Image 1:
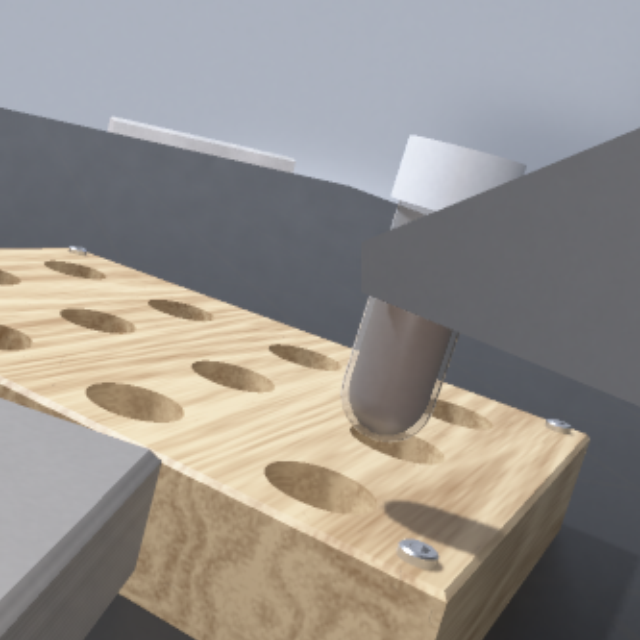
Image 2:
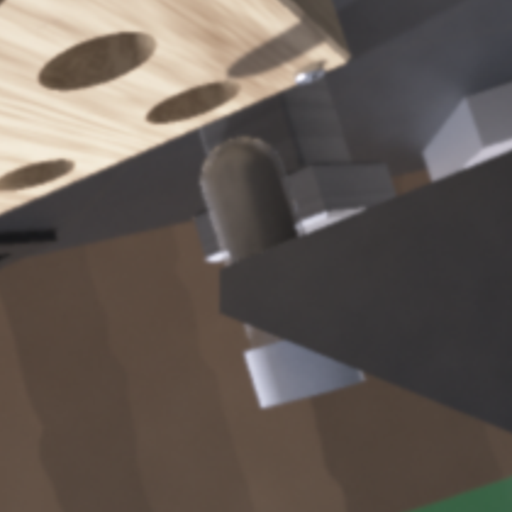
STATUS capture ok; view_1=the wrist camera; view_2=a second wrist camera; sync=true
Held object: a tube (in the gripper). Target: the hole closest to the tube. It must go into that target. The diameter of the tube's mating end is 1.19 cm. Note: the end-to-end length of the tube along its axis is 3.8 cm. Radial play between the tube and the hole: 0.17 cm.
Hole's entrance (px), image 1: (320, 486)
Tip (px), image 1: (373, 437)
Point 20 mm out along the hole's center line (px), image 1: (360, 343)
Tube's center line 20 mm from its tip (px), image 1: (421, 291)
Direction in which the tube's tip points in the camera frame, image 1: [-0.26, 0.95, 0.17]
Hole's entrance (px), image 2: (192, 103)
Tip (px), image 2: (230, 142)
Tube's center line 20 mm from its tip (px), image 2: (272, 270)
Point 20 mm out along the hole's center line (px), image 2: (230, 226)
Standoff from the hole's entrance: 8.4 mm
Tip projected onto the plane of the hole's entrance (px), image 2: (214, 89)
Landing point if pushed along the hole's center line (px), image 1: (356, 496)
